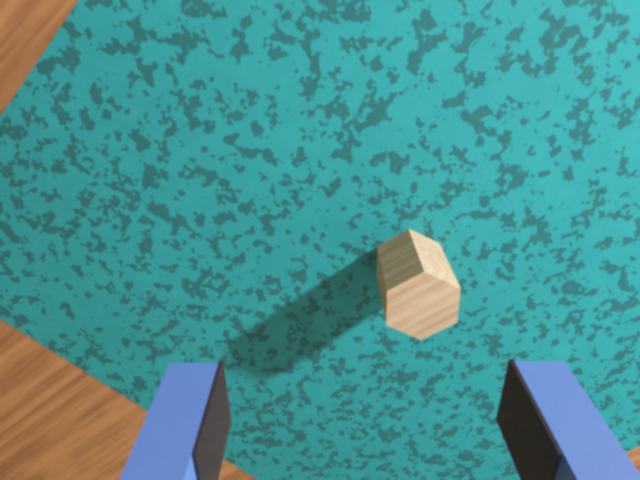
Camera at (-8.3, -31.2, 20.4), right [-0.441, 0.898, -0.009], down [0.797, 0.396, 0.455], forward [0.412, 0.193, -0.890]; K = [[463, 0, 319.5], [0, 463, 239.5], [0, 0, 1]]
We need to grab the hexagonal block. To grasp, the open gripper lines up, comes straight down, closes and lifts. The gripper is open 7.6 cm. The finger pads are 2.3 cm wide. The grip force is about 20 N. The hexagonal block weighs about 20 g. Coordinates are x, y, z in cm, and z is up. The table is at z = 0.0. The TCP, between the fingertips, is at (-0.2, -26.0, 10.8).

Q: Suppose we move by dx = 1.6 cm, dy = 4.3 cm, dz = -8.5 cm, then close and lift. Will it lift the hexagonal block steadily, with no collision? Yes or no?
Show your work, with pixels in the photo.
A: Open fingertips: (333, 309) and (494, 308)
Their height above the table: 2.3 cm
Way in: clear.
The fingers overlap it by 1.7 cm from their tips.
Width at the pads: 3.0 cm
Once gripped, the pads press on it head-on.
Weight: about 20 g
Center of mass: (414, 281), 1.0 cm horizontally from the middle of where it's gripped
The pads can hold that.
Answer: Yes
